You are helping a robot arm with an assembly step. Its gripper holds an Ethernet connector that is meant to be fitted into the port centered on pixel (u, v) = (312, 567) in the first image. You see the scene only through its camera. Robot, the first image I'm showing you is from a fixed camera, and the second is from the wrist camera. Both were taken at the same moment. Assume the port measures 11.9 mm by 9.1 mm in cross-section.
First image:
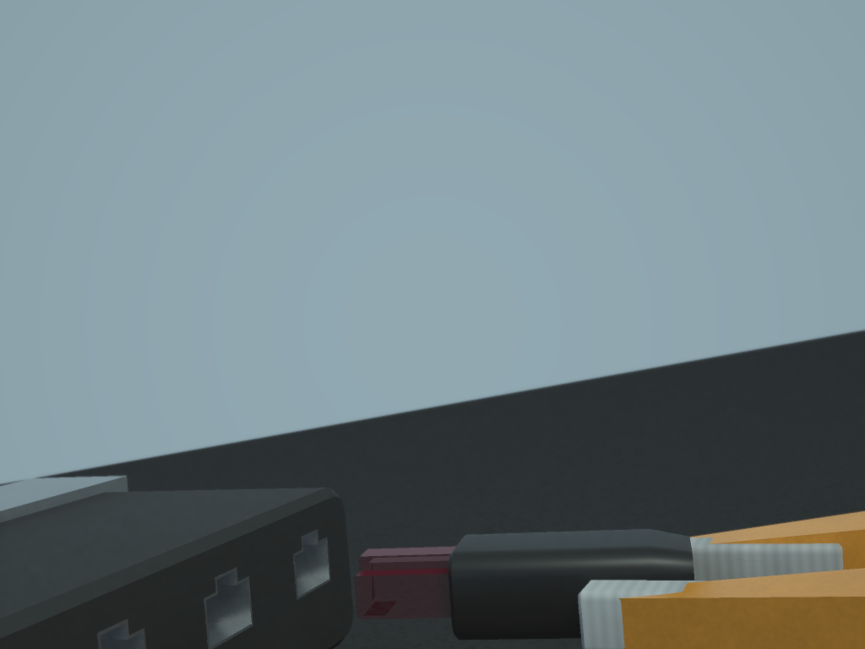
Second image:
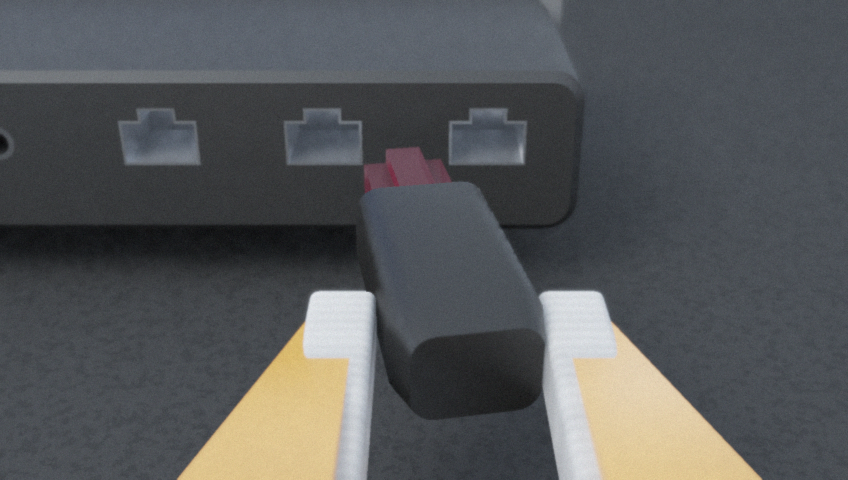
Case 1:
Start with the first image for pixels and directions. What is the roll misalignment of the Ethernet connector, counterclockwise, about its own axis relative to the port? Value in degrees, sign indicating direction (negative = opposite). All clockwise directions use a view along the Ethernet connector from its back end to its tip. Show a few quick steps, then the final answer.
Across its tip, its midline runs from (362, 559) to (366, 615)
Matched to the port, that would run from (362, 559) to (366, 615)
So it's rolled about 0°
=> 0

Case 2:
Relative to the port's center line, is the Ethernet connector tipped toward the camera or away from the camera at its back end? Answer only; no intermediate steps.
Away

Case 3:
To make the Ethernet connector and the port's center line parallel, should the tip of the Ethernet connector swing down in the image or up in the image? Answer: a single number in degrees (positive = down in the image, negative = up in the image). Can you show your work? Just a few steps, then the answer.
Tip at (364, 587)
50 mm back along its center line: (692, 580)
If it were straight, that would be at (688, 592)
The difference has a component of 12.3 px up in the image
At about 7.13 px/mm, that's 12.3 / 7.13 = 1.7 mm
Its back end leans asin(1.7 / 50) = 2° that way, so its tip points down in the image
=> -2

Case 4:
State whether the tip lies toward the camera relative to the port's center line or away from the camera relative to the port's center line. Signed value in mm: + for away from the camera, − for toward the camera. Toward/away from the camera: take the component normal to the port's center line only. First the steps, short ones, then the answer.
The first image: tip at (364, 587), port at (312, 567)
The second image: tip at (402, 181), port at (487, 143)
Let g be the gap along the axis, d the offset away from the first image's camera, and s the offset downward in the first image
s ≈ 3.1 mm
In the first image it looks 8.3 mm out along the axis: 0.89 g + 0.46 d = 8.3
In the second image it looks -13.5 mm across the axis (right is positive): 0.91 d - 0.41 s = -13.5
Solving: g = 16.3 mm, d = -13.4 mm
=> -13.4

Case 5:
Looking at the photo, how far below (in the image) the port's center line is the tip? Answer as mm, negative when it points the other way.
3.1

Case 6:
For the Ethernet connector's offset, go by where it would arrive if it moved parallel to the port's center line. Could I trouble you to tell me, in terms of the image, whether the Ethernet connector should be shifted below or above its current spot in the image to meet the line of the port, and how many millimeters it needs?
Above, 3.1 mm
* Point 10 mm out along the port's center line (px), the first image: (364, 568)
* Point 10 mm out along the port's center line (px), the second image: (491, 167)
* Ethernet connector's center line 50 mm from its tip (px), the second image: (477, 374)
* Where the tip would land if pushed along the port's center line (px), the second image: (404, 140)
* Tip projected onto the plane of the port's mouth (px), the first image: (272, 586)
